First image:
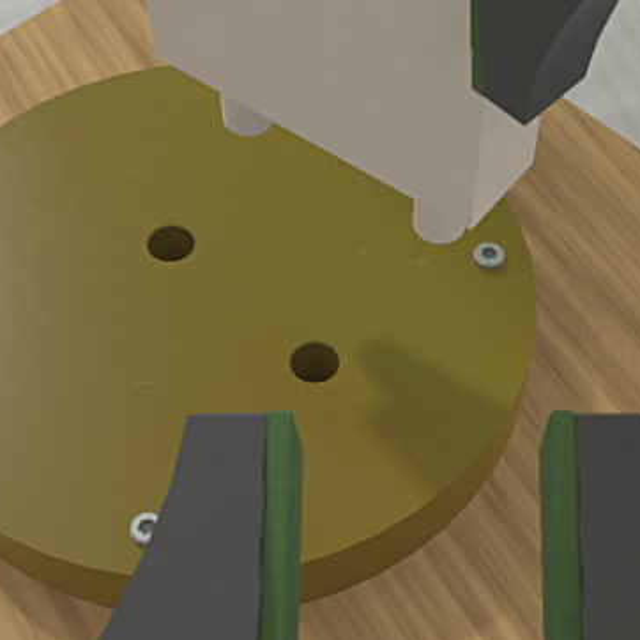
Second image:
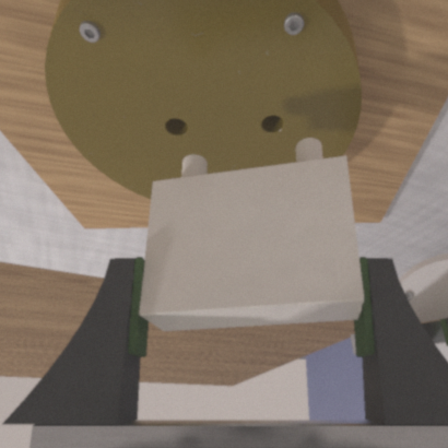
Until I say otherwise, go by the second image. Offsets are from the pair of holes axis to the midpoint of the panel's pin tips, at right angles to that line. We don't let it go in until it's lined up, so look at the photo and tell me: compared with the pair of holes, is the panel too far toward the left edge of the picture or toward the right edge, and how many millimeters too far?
Toward the right edge, 9.0 mm

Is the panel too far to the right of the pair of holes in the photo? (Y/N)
Y

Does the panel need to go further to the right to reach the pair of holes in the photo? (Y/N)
N

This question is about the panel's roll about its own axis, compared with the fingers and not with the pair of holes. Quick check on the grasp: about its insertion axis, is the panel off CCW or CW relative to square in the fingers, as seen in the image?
CCW

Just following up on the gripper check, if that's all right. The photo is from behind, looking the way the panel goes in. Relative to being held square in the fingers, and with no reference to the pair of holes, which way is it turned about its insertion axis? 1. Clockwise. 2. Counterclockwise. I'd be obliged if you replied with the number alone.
2

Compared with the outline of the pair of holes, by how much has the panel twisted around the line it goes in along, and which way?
Anticlockwise, 9°.

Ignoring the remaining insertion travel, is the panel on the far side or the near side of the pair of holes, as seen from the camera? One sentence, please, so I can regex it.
It is on the near side.

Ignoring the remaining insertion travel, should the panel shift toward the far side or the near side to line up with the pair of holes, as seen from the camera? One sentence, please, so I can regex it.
It should shift toward the far side.

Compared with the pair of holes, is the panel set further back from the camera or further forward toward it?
Further forward
